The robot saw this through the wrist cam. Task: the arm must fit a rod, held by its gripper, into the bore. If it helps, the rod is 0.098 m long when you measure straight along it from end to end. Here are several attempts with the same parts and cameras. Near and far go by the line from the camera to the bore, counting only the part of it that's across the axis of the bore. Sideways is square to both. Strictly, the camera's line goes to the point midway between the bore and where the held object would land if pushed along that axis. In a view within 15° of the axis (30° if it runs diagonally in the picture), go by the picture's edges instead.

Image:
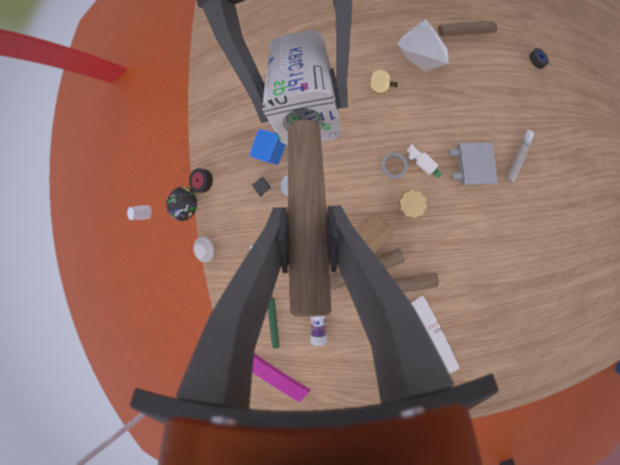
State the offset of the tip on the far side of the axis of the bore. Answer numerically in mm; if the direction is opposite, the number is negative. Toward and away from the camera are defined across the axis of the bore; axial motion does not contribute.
0.0
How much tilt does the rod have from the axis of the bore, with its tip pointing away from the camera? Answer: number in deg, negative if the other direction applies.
0.0
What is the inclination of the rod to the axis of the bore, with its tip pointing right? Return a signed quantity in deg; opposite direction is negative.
0.0
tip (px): (303, 128)
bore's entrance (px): (303, 122)

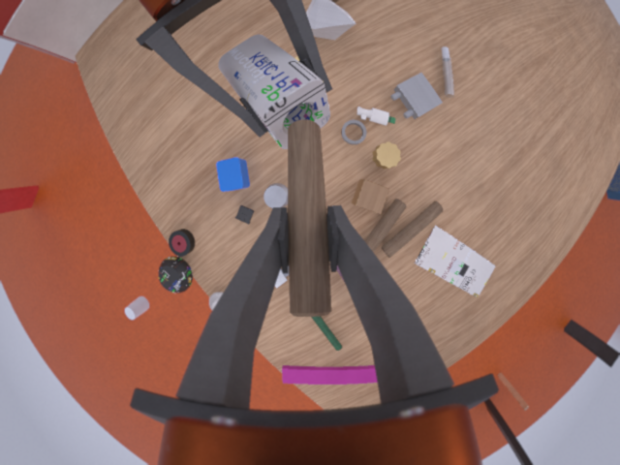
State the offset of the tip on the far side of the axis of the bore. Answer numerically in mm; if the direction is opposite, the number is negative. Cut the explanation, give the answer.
+0.9
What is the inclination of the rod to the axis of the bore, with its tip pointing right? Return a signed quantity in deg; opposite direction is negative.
+29.0
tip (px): (303, 128)
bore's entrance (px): (300, 119)

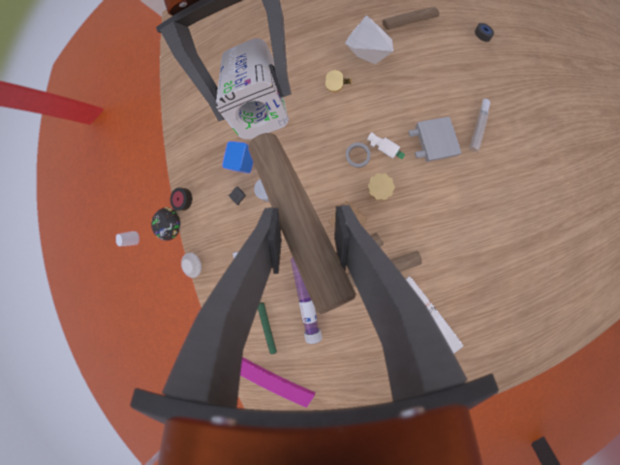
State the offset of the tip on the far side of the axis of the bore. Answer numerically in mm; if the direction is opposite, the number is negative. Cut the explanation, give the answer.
-1.8
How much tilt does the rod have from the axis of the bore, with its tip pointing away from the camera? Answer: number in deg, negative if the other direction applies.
+4.1
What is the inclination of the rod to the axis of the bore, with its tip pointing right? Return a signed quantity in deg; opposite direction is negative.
-12.6
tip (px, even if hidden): (262, 143)
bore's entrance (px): (253, 114)

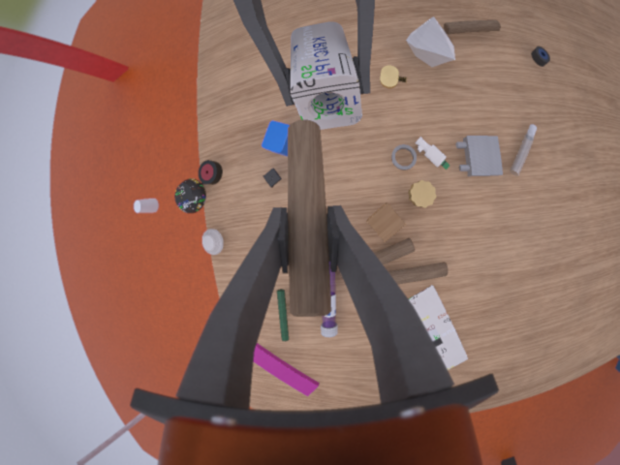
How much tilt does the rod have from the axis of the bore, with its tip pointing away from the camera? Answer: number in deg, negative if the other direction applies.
0.0
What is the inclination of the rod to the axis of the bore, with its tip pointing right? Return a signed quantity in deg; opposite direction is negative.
0.0
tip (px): (303, 128)
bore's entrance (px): (328, 106)

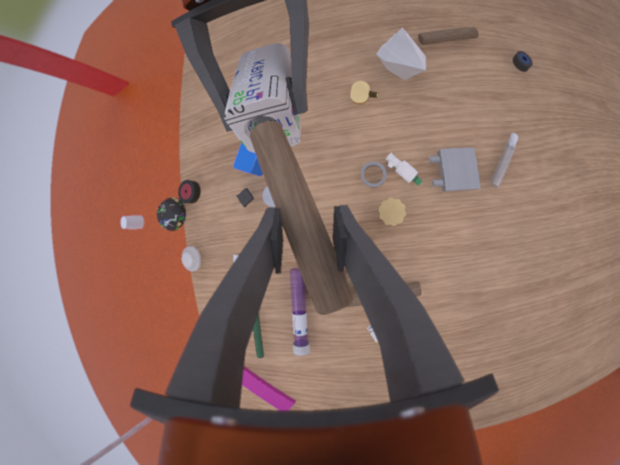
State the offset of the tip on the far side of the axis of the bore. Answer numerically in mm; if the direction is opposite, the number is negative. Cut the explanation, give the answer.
-12.3
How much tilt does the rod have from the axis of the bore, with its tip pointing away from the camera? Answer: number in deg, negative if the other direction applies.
-4.6
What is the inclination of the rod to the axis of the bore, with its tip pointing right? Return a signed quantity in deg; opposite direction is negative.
-21.0
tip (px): (265, 130)
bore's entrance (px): (263, 129)
